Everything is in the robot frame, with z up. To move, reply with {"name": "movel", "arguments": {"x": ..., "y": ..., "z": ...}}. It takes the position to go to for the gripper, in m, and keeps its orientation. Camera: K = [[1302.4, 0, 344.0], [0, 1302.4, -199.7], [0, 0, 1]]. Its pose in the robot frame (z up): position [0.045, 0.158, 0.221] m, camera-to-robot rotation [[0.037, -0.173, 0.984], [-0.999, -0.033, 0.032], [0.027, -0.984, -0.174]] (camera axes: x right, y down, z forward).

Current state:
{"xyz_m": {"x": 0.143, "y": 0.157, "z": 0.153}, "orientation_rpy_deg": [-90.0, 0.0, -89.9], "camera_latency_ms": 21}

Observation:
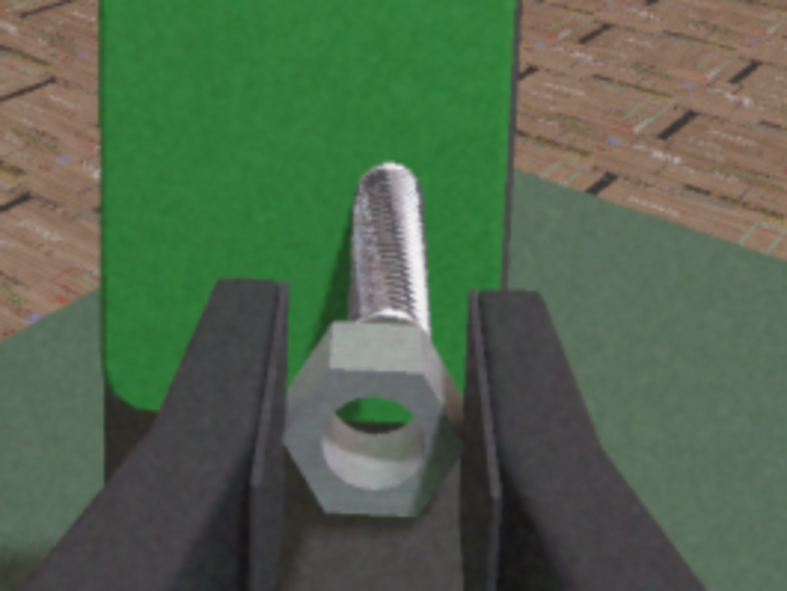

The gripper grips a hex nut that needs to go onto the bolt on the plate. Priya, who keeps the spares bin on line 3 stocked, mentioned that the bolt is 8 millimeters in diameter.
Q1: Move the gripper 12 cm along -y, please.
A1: {"name": "movel", "arguments": {"x": 0.143, "y": 0.037, "z": 0.153}}
